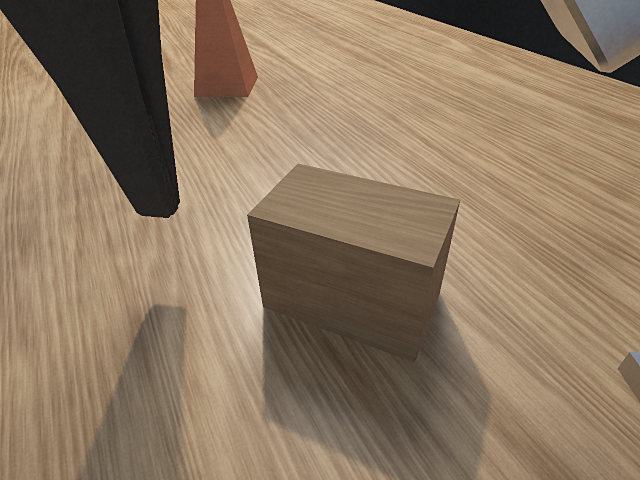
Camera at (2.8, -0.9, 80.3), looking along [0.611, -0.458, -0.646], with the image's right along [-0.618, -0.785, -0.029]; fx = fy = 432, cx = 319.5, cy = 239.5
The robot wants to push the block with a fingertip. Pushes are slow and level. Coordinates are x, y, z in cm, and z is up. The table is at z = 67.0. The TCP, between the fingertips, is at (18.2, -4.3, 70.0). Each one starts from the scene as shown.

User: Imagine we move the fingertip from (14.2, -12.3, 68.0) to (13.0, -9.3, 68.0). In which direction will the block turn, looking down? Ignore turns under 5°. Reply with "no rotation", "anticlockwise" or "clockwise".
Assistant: anticlockwise

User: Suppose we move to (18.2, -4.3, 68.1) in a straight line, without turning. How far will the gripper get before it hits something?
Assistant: All the way

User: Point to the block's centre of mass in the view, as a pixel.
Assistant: (353, 257)

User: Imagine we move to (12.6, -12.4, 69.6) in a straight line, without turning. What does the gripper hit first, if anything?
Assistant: The block

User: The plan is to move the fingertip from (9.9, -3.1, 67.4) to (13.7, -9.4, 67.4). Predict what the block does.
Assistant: It slides, and turns clockwise by about 55° (seen from above).

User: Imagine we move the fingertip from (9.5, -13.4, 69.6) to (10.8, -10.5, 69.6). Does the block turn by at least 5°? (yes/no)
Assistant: yes

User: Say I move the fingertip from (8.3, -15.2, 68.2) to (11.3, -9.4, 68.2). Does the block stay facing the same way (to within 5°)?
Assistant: No

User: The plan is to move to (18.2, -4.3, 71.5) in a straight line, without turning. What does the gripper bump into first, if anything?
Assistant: Nothing

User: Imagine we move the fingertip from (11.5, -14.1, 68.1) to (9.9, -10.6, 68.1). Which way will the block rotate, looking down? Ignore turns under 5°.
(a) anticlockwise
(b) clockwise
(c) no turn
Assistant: b
